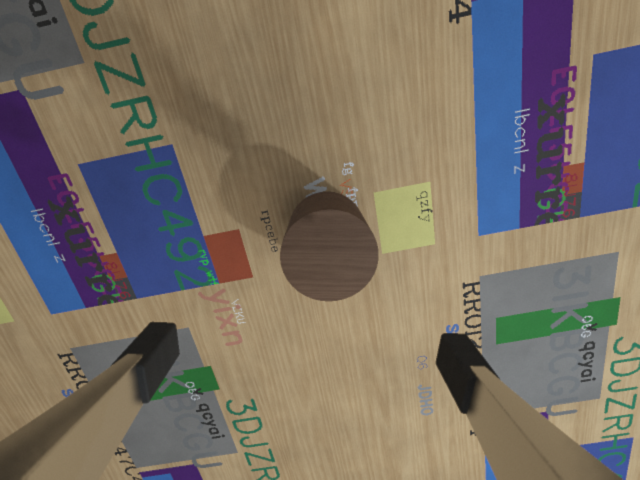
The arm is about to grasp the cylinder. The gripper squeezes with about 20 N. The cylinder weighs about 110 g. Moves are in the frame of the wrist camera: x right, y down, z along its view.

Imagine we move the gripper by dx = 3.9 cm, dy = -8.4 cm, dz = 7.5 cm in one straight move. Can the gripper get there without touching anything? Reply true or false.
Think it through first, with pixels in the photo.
Path of the gripper's tip: [309, 344] to [374, 172]
Height above the table: 13.6 cm to 3.8 cm
Nothing is in the way.
Answer: true

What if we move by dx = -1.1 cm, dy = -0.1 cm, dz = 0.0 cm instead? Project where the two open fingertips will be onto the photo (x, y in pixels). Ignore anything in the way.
[150, 337] and [409, 347]
